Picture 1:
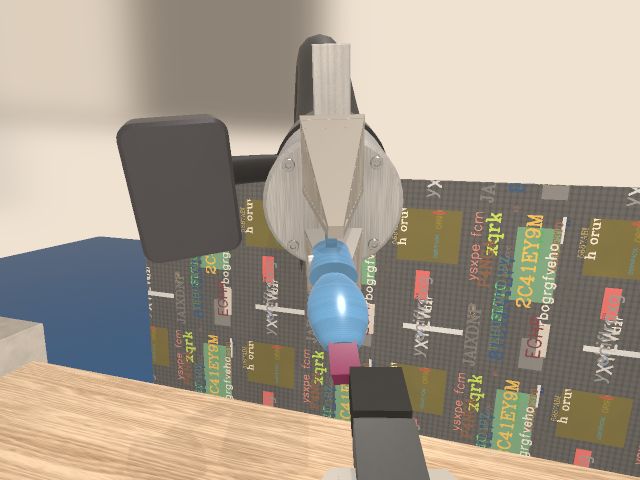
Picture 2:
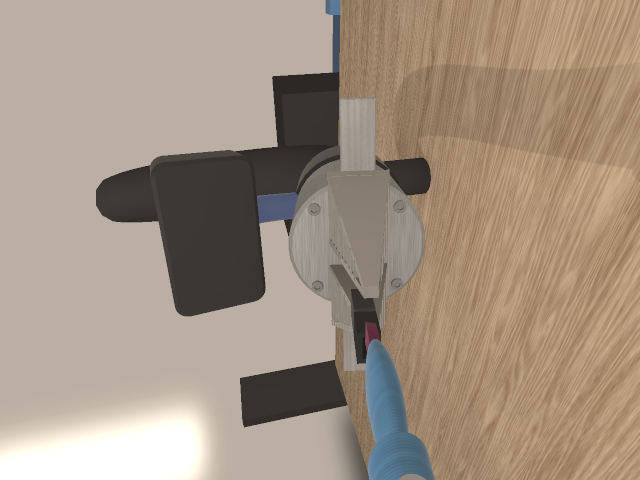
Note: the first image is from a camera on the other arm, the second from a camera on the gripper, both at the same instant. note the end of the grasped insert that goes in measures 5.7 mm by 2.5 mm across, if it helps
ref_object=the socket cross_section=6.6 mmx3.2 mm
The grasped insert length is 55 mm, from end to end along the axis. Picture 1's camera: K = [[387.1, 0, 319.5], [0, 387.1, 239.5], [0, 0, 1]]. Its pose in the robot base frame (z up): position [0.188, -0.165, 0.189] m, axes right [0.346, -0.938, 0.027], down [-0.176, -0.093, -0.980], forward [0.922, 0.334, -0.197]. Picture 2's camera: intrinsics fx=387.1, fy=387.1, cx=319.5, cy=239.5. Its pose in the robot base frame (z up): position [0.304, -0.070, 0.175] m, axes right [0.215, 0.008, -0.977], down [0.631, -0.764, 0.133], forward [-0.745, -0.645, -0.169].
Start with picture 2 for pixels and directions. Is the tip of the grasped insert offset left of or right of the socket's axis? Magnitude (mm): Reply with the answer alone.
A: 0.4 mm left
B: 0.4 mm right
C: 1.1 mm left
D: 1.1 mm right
D

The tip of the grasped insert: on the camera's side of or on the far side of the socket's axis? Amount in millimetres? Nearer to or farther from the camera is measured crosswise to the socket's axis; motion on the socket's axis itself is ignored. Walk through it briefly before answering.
Picture 2: tip at (370, 331), socket at (368, 348)
Picture 1: tip at (346, 379), socket at (374, 379)
Let g be the gap along the axis, d the offset away from picture 2's camera, and s the offset to the right in picture 2
s ≈ 1.1 mm
In picture 2 it looks -3.8 mm out along the axis: 0.6 g + 0.8 d - 0.01 s = -3.8
In picture 1 it looks 0.6 mm out along the axis: 0.69 g - 0.24 d - 0.68 s = 0.6
Solving: g = 0.2 mm, d = -4.9 mm
Answer: Camera's side, 4.9 mm

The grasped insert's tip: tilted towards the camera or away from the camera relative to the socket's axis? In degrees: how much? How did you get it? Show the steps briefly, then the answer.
Tip at (370, 331)
30 mm back along its center line: (390, 426)
If it were straight, that would be at (390, 432)
The difference has a component of 6.0 px towards the camera
At about 4.42 px/mm, that's 6.0 / 4.42 = 1.4 mm
Its rear end leans asin(1.4 / 30) = 3° that way, so its tip points away from the camera
Answer: Away, 3°
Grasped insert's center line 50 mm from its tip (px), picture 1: (331, 257)
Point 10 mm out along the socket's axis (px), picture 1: (369, 343)
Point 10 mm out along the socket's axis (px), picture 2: (373, 375)
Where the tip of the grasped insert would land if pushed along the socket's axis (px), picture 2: (370, 330)
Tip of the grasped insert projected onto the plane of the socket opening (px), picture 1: (346, 380)

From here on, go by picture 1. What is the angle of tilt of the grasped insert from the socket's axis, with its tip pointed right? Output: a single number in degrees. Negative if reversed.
3

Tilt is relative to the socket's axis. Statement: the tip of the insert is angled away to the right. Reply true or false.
true
